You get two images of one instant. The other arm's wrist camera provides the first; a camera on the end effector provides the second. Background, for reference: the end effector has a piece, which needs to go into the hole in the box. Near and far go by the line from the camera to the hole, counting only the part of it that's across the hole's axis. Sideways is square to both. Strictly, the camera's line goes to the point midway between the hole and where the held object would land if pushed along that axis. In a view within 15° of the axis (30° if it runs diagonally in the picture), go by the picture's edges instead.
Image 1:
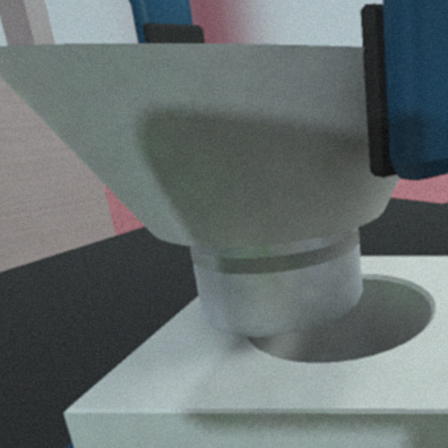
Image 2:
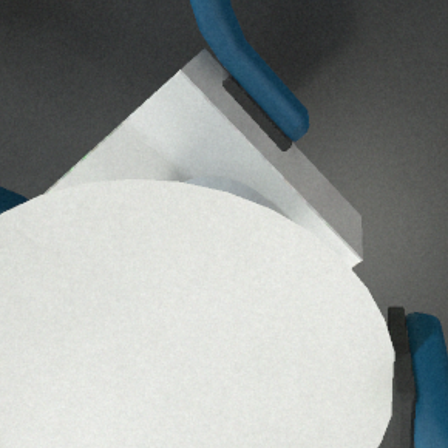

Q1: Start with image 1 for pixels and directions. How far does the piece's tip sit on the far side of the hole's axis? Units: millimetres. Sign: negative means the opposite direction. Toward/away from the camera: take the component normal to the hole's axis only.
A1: 4.3
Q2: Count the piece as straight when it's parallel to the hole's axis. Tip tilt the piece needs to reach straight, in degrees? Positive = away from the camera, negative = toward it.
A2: +2.3°
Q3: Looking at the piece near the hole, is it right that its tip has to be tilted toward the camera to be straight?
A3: No
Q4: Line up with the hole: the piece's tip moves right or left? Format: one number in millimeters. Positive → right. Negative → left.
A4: 7.6
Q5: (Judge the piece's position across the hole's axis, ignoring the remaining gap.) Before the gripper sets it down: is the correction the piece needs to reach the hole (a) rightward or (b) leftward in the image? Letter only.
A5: a
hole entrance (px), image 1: (344, 310)
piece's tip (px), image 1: (286, 302)
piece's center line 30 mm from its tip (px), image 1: (260, 86)
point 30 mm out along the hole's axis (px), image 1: (325, 92)
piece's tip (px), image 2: (217, 233)
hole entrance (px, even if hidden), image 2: (174, 255)
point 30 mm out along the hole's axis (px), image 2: (106, 386)
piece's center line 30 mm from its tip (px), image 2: (173, 365)
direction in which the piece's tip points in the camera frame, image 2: [-0.03, -0.39, 0.92]
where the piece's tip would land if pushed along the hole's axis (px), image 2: (217, 231)
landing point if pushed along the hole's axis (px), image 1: (287, 305)
